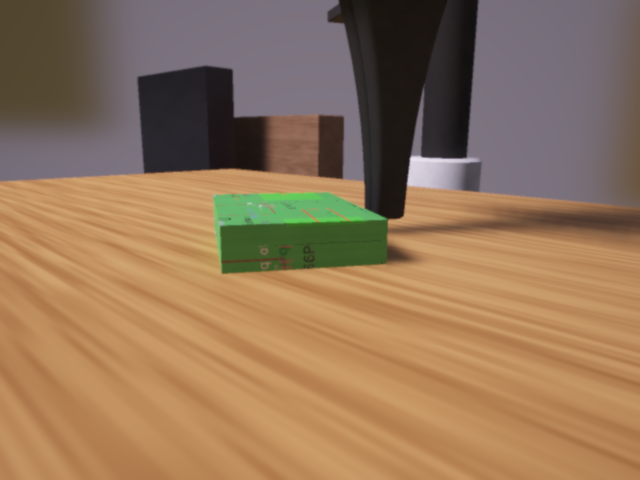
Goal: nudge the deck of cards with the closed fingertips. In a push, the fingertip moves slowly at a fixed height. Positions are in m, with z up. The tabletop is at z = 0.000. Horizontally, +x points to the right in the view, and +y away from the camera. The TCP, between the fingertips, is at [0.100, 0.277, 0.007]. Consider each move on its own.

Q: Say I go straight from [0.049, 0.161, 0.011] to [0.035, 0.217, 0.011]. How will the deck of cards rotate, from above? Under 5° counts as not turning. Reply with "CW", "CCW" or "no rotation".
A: CW

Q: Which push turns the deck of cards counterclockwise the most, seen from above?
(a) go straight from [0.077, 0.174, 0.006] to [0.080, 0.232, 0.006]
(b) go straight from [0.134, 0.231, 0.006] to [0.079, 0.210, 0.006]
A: (a)

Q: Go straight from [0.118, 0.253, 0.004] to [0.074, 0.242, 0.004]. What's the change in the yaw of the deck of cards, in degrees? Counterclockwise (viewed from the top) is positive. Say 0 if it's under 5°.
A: -7
